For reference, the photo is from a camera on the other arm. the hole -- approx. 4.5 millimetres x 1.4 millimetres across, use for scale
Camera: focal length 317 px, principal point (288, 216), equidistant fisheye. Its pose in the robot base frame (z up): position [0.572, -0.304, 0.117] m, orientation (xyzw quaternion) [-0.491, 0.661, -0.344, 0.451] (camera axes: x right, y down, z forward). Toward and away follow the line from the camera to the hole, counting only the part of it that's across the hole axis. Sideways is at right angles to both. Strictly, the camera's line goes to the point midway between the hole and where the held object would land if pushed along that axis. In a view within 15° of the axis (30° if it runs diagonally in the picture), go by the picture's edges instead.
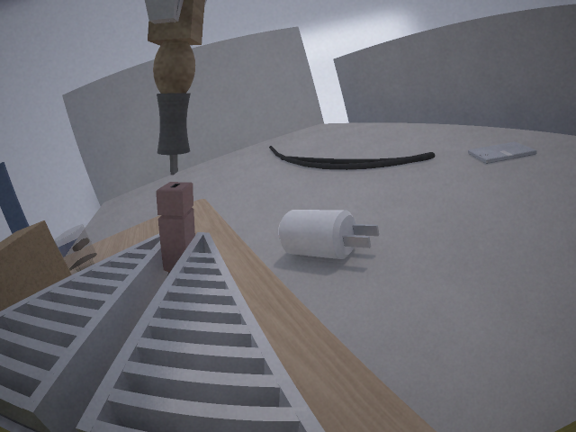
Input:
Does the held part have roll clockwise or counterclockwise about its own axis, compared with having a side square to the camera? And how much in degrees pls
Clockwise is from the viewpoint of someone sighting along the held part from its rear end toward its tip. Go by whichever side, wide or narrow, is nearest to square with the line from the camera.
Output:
Can't tell exactly from this view: somewhere between 45° clockwise and 13° clockwise. A closer look or another angle would help.
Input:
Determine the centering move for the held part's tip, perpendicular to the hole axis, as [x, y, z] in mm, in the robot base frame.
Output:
[0.0, -0.1, 0.0]
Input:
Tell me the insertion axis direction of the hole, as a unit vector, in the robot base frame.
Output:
[-0.04, 0.30, -0.95]
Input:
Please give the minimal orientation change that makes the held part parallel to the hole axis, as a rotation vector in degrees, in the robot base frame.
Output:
[-1, 4, 1]
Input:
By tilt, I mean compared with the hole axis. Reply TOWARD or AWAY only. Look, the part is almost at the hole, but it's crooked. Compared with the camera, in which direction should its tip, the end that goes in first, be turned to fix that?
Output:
TOWARD
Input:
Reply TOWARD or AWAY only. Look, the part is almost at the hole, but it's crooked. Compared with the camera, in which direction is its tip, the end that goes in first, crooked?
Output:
AWAY
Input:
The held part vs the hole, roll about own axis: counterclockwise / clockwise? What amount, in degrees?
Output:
Can't tell exactly from this view: probably between 9° clockwise and 23° counterclockwise. A closer look or another angle would help.
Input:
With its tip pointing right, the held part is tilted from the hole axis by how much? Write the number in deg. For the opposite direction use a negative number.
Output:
0
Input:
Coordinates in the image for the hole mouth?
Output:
(175, 185)
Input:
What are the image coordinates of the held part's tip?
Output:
(174, 173)
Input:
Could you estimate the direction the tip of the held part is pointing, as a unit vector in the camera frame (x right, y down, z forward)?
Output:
[-0.06, 0.93, 0.36]
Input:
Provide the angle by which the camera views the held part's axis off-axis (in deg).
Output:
76°
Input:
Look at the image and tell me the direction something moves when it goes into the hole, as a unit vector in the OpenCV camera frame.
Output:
[-0.04, 0.95, 0.30]
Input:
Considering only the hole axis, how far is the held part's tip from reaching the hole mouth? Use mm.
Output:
3 mm
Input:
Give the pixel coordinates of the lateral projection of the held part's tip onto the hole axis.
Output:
(174, 173)
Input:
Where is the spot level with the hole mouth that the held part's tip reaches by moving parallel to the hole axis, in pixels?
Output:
(174, 185)
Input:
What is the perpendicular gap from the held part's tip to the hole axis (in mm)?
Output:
0 mm
